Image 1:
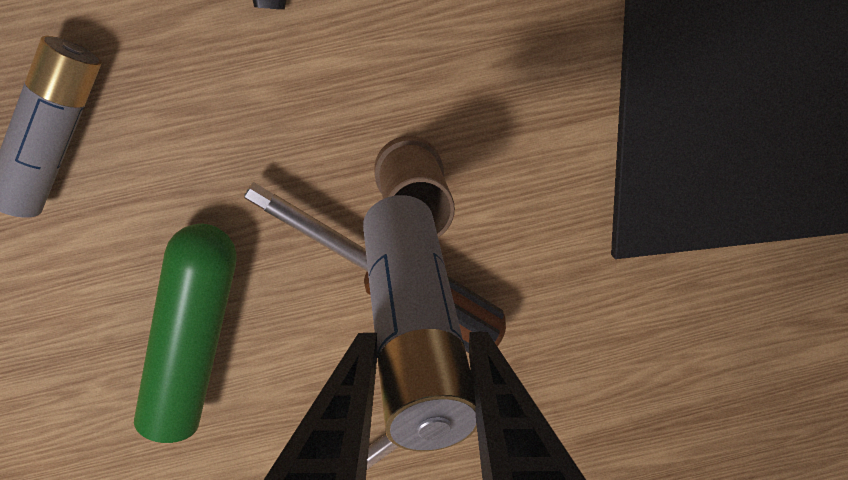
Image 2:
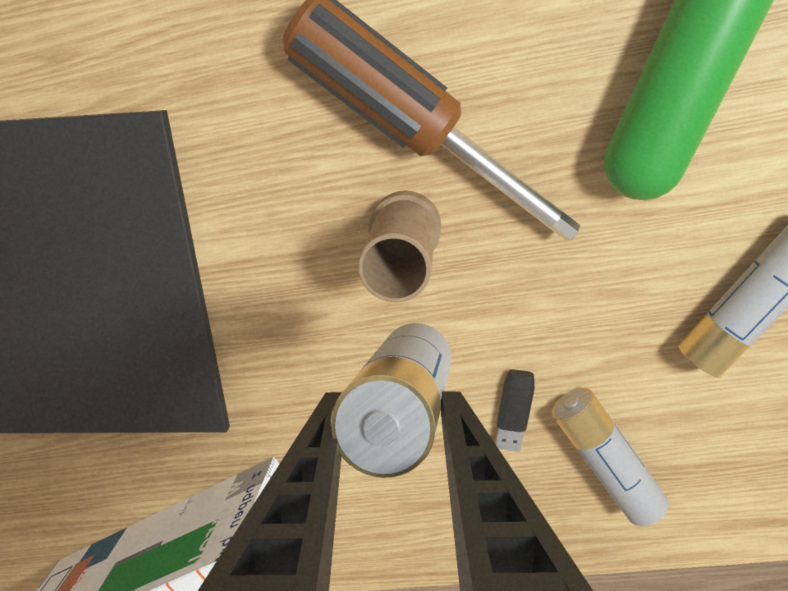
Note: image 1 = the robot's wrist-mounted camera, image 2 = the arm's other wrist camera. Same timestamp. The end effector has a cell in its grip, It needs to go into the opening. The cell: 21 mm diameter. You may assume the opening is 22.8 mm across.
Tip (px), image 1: [398, 222]
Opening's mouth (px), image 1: [419, 211]
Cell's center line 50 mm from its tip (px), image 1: [421, 353]
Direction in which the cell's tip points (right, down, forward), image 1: [-0.14, -0.65, 0.75]
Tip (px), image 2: [416, 357]
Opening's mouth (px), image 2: [394, 269]
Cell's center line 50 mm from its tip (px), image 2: [395, 400]
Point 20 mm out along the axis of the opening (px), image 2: [388, 290]
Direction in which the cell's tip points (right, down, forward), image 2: [0.13, -0.11, 0.99]
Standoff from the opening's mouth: 41 mm
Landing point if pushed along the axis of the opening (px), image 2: [423, 302]
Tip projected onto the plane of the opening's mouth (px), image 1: [390, 180]
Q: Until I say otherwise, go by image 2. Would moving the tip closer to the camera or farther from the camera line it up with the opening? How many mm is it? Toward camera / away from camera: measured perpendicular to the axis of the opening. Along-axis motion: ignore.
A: Closer, 10 mm
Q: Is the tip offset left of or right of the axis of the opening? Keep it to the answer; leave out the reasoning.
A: Right
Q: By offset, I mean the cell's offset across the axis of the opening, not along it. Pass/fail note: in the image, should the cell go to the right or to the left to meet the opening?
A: To the left
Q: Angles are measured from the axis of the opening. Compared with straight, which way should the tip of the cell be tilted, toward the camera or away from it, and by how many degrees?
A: Toward the camera, 16°
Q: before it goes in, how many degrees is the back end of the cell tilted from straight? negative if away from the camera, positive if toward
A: +16°
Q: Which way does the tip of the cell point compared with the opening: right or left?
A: Right
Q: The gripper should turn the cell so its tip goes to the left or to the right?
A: So the tip goes to the left.
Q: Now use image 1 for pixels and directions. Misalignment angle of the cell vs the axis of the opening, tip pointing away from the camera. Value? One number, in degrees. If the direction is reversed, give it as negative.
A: -17
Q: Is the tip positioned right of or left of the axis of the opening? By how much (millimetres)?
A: Left, 8 mm
